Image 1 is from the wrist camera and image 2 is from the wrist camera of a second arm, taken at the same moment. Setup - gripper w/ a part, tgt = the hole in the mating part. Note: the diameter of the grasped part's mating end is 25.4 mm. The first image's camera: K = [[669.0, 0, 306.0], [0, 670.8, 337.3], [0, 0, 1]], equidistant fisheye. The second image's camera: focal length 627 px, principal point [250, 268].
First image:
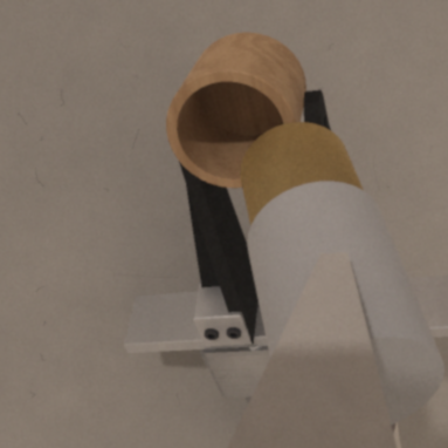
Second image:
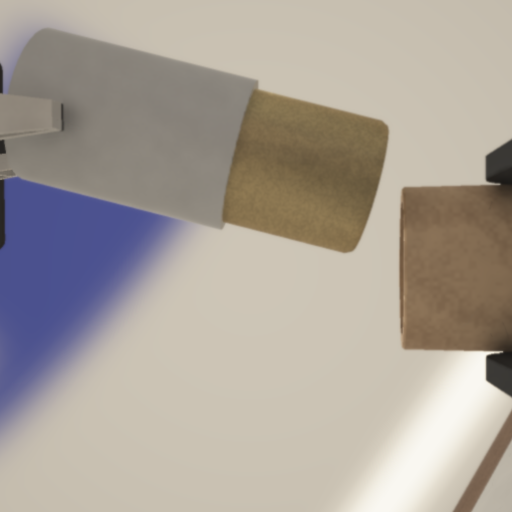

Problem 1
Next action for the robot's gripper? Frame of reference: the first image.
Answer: Swing the part's tail end 17° left and 3° to the near side, pivoting on its tip. Move the part 16.6 mm left and 0.7 mm to the near side. Then slide it straight in.
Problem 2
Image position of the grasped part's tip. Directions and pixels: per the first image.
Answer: [293, 165]
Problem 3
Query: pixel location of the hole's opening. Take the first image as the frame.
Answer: [230, 132]
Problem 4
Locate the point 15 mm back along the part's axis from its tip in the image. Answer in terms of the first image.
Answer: [306, 206]
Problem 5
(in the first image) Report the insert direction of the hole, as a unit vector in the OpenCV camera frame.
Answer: [0.08, -0.68, 0.73]
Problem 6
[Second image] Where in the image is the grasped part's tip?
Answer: [368, 189]
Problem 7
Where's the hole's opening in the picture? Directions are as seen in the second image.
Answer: [401, 268]
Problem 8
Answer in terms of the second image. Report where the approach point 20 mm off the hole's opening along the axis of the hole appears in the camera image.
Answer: [300, 268]
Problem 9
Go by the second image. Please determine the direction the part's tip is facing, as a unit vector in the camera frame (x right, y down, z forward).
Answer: [0.97, 0.25, -0.02]
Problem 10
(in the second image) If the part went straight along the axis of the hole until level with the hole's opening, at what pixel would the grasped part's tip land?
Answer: [402, 188]
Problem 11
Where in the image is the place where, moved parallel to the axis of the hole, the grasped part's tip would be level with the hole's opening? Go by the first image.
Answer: [296, 153]
